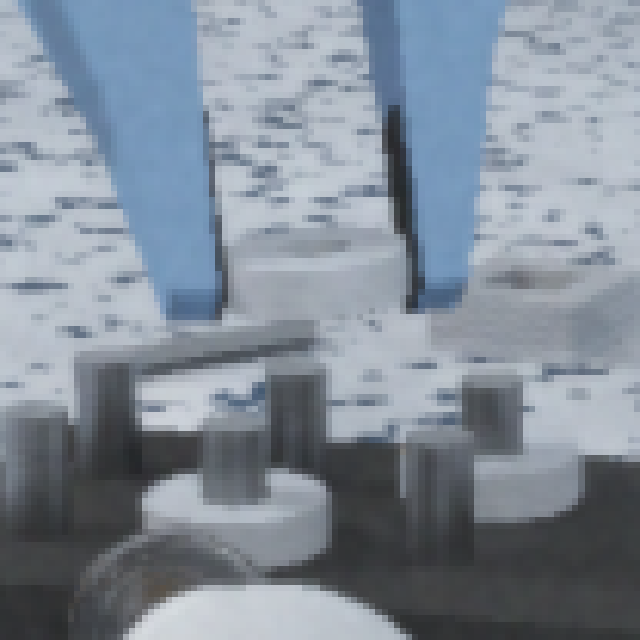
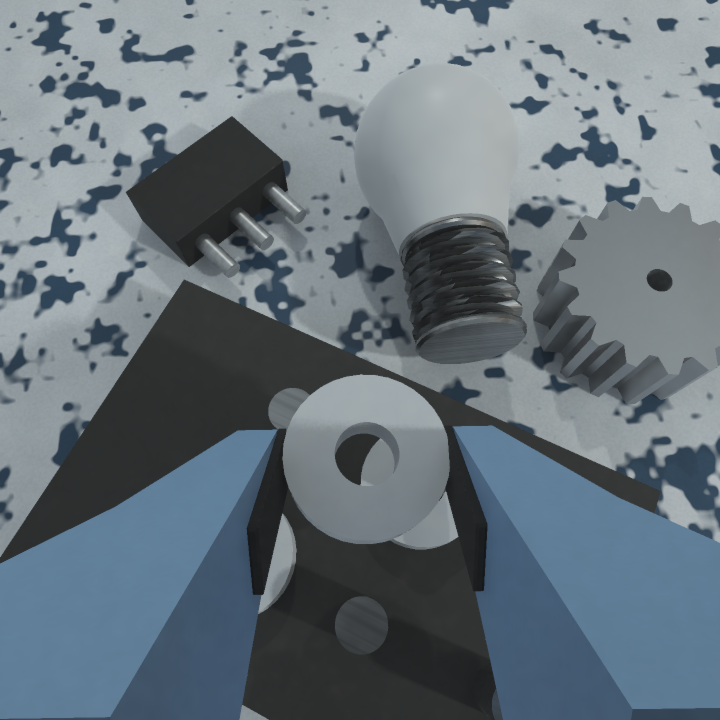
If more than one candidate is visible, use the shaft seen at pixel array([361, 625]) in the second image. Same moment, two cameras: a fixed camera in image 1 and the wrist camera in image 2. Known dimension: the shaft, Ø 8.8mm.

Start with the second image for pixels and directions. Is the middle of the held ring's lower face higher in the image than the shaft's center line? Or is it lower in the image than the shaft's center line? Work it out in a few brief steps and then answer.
Leading end at (364, 462), shaft at (361, 625)
Gap along the axis ≈ 15.8 mm
Pushed straight on, it lands at (363, 480)
Its miss has a component of 144.3 px toward the top of the picture
Scale that way ≈ 6.05 px/mm
Offset = 144.3 / 6.05 = 23.9 mm
Final answer: Higher
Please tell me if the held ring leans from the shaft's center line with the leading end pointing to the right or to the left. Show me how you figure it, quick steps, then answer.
Leading end at (364, 462)
10 mm back along its center line: (368, 448)
If it were straight, that would be at (364, 448)
The difference has a component of 3.9 px to the right
At about 7.2 px/mm, that's 3.9 / 7.2 = 0.5 mm
Its rear end leans asin(0.5 / 10) = 3° that way, so its leading end points to the left
Final answer: Left
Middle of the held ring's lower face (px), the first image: (317, 298)
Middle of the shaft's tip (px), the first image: (296, 367)
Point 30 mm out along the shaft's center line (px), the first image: (291, 154)
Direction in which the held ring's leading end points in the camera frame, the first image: [0.05, 0.96, 0.29]
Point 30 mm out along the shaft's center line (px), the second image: (362, 640)
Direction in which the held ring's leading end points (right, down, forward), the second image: [-0.05, 0.36, 0.93]
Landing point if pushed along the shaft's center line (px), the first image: (319, 414)
